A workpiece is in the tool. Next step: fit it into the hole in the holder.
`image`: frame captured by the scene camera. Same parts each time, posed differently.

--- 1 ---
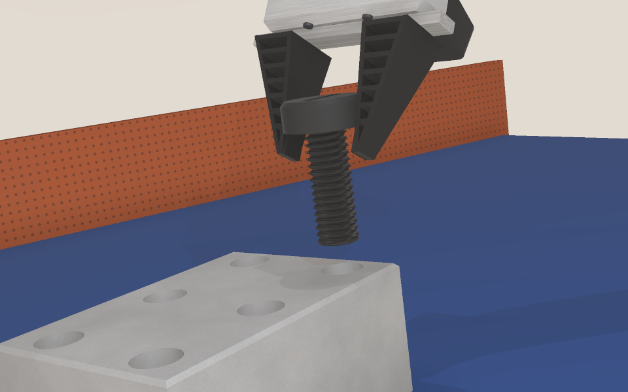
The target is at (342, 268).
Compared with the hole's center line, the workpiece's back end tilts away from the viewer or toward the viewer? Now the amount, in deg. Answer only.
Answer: 0°
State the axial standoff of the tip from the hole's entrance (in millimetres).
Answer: 13

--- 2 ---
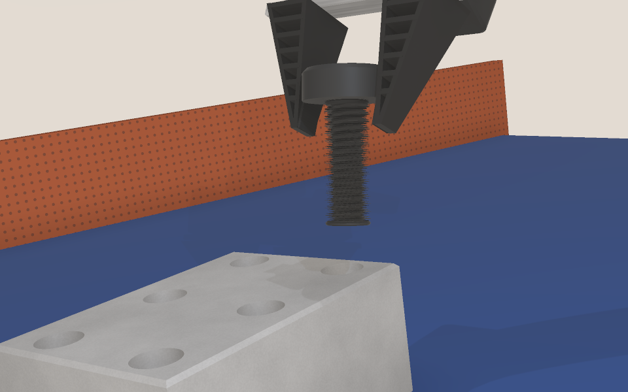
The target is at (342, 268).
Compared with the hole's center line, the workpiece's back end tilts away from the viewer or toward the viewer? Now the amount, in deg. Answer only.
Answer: 9° away
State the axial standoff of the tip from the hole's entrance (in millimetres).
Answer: 27

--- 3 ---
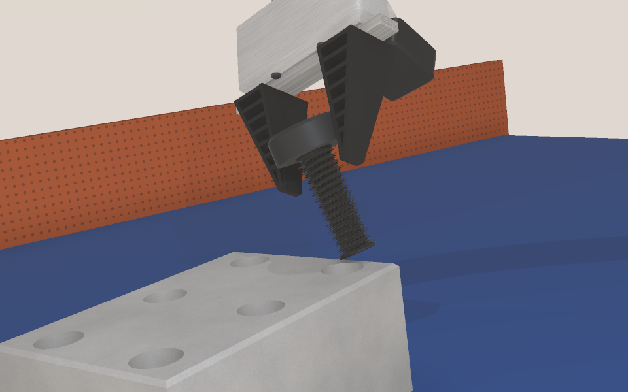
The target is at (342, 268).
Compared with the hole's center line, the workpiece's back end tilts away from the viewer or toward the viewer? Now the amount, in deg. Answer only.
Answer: 13° away
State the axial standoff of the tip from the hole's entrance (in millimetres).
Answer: 4

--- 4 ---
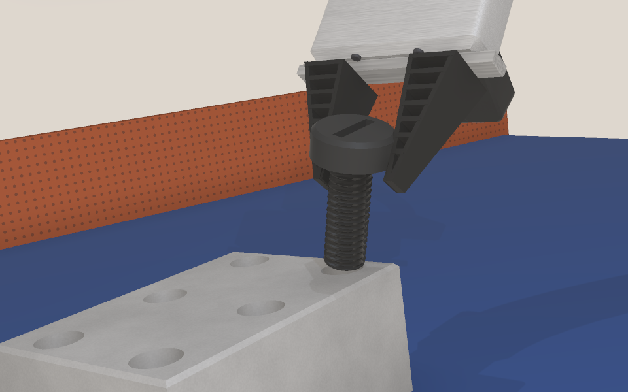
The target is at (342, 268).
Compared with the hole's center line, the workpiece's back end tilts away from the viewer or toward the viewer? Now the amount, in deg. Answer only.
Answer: 16° toward
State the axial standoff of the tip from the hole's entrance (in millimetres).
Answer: 3

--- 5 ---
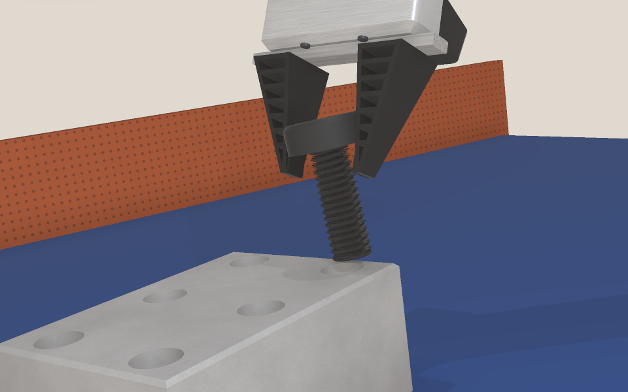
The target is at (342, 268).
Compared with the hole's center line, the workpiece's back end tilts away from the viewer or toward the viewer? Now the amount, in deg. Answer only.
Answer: 4° away
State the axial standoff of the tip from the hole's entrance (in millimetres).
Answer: 3

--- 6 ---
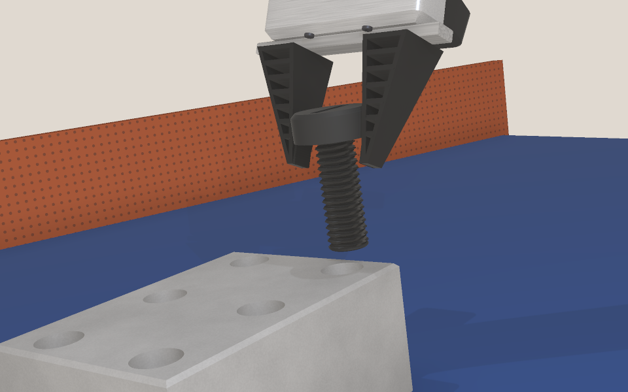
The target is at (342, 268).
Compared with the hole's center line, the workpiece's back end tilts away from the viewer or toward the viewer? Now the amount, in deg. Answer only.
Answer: 0°
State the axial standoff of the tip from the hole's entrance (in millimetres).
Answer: 7

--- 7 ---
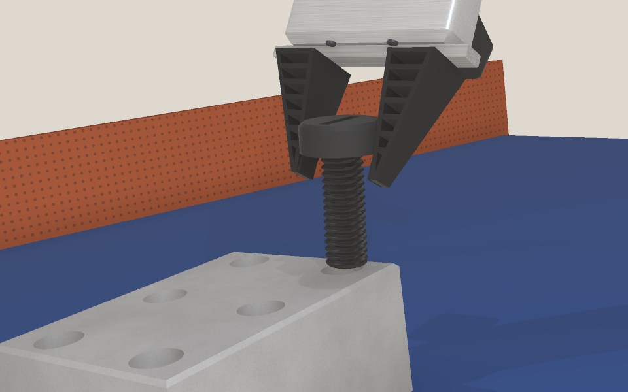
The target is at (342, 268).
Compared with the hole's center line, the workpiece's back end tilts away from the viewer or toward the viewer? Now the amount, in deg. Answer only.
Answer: 3° toward
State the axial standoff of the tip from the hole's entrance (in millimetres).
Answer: 3

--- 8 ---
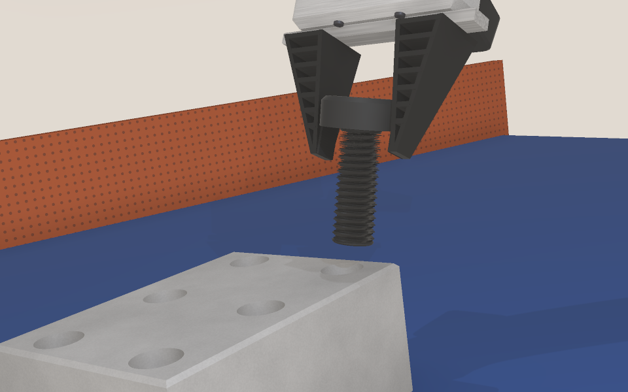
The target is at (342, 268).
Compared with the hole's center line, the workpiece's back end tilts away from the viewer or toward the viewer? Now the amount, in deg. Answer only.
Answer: 3° away
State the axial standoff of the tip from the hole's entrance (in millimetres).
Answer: 12
